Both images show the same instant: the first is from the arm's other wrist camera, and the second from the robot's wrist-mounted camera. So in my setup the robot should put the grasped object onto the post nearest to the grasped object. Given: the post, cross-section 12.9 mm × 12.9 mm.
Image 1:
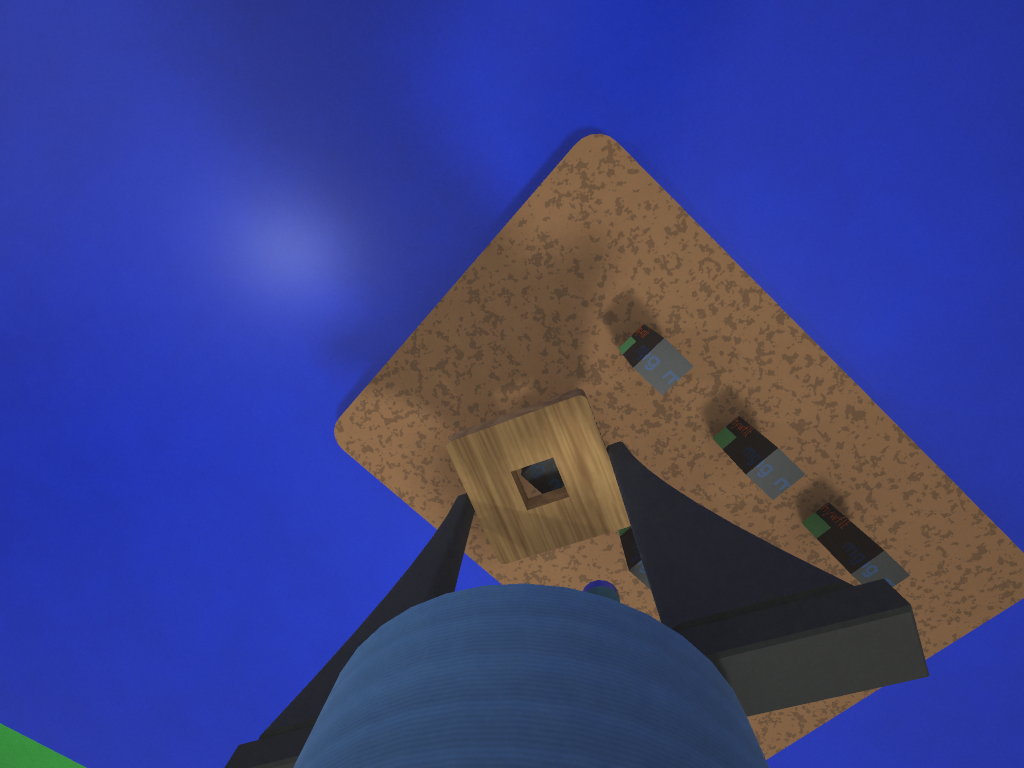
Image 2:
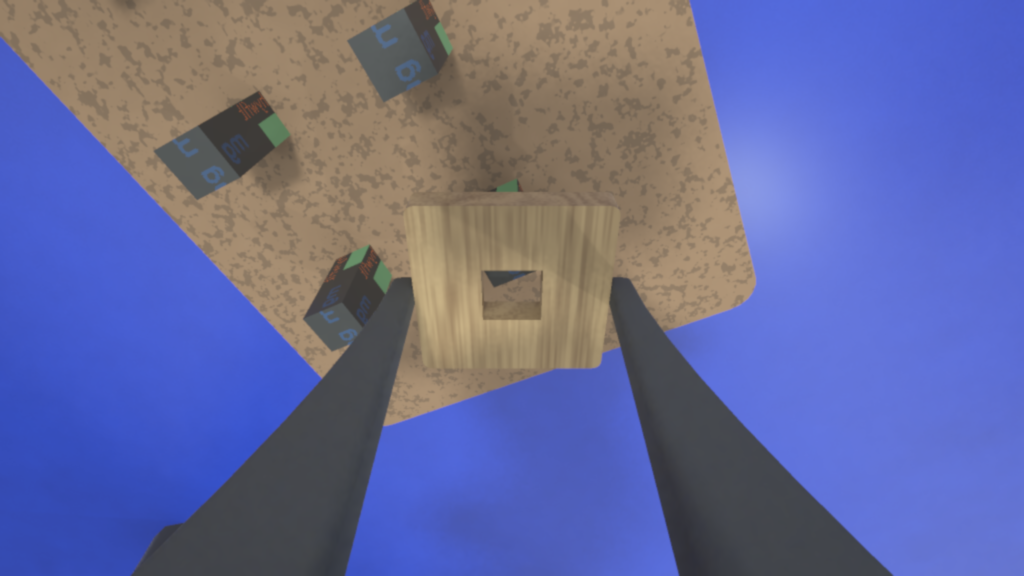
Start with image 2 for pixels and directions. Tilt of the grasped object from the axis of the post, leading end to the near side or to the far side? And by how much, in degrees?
0°
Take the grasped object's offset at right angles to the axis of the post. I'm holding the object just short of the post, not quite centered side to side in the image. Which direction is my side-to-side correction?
Leftward.
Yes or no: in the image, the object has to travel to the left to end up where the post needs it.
Yes
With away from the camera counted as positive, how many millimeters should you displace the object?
-3.1 mm
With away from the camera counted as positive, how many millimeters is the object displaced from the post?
3.1 mm
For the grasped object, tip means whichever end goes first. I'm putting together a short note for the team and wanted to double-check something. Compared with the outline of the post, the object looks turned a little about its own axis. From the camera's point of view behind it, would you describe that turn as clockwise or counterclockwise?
Clockwise
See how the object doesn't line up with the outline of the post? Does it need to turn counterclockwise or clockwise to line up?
counterclockwise
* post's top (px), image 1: (548,475)
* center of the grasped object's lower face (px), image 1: (540,473)
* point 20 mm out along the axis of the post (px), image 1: (548,505)
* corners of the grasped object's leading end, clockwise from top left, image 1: (448,434), (582,386), (630,512), (502,551)
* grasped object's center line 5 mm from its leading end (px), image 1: (540,480)
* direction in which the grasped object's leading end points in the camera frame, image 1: [0.09, -0.24, 0.97]
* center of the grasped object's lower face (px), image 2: (511,278)
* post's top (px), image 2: (505,259)
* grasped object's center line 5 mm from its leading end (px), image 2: (511,289)
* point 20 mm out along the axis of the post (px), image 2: (504,306)
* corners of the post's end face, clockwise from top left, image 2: (470,248), (518,228), (539,269), (493,287)
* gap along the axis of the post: 3.9 mm
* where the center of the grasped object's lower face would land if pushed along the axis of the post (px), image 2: (511,269)
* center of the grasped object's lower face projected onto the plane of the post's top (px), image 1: (540,468)
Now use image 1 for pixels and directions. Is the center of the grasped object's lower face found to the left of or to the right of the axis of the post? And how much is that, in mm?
left, 2.6 mm
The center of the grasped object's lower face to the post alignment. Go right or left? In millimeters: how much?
right, 2.6 mm
